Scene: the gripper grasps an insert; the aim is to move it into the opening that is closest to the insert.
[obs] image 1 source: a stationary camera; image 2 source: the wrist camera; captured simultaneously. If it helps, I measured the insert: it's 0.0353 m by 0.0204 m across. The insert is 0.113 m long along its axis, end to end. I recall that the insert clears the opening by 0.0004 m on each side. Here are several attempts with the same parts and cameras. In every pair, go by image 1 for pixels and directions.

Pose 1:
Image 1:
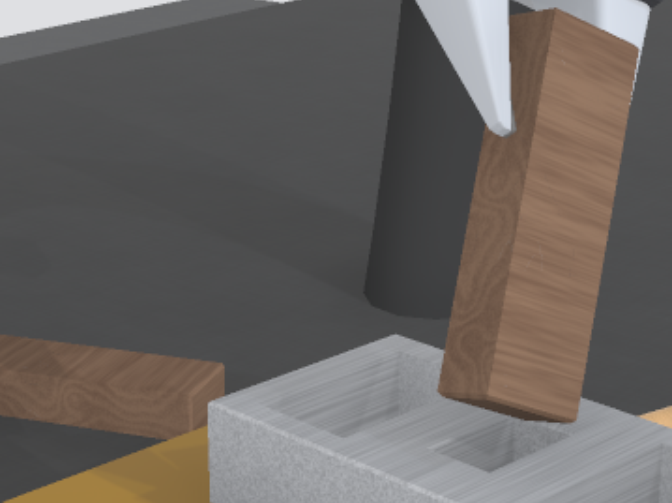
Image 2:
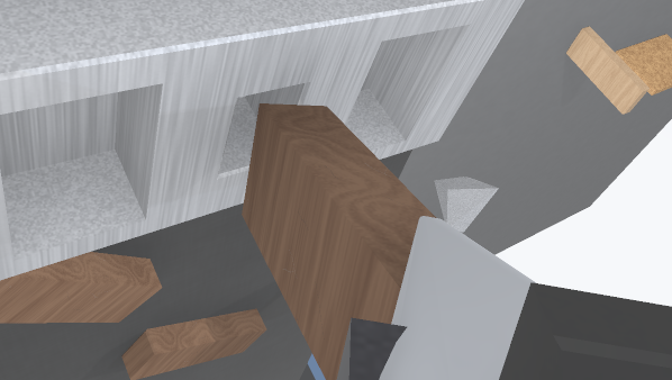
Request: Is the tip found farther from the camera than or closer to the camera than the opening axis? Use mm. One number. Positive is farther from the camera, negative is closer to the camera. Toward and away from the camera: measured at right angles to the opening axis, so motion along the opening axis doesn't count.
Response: -2.2
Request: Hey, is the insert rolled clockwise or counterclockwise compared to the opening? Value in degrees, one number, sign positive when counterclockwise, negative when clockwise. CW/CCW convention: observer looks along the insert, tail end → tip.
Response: -8.0
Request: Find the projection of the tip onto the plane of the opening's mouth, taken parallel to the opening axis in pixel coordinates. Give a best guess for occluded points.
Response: (505,443)

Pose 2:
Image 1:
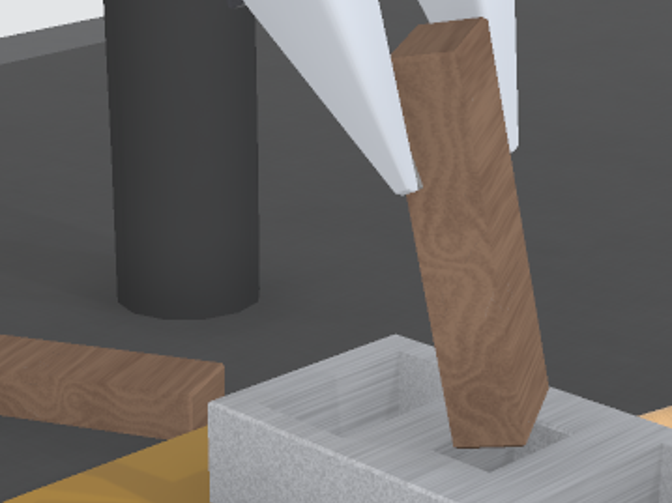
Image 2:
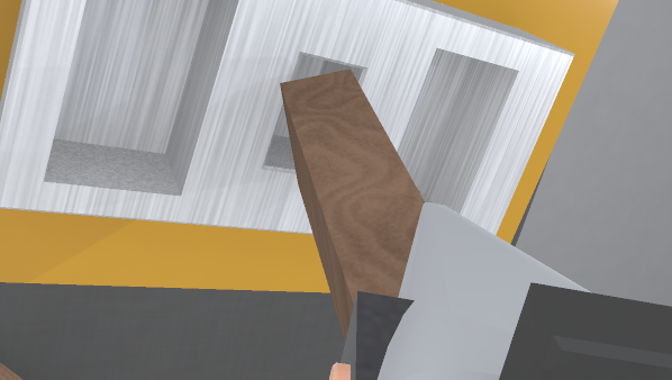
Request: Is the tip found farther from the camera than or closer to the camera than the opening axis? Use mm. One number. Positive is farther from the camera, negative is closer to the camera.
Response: -0.1
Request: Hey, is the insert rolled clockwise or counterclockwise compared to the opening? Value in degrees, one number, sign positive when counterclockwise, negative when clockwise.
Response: 28.4
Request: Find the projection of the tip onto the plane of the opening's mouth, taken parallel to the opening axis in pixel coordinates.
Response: (502,440)

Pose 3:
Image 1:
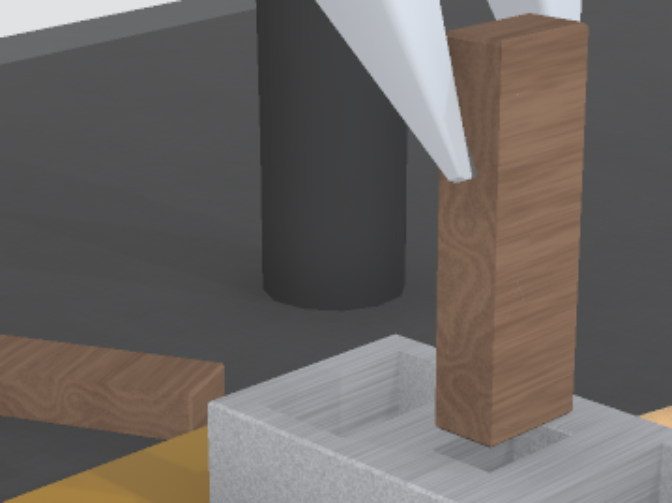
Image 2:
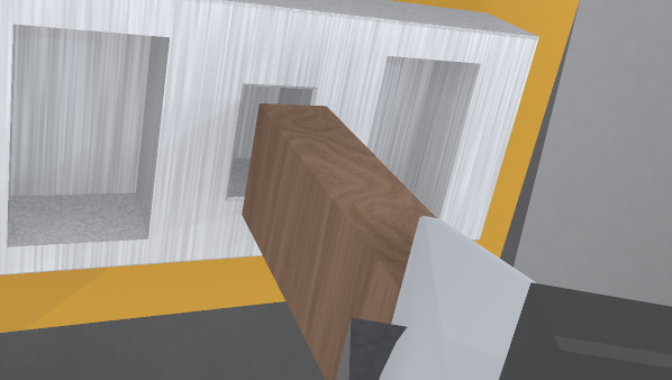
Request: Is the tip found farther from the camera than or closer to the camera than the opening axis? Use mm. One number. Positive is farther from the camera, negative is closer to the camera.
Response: -2.2
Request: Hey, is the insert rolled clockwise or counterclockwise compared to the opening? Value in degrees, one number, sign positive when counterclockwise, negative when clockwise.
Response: 0.0
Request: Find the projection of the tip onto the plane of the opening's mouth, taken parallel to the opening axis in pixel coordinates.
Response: (503,443)
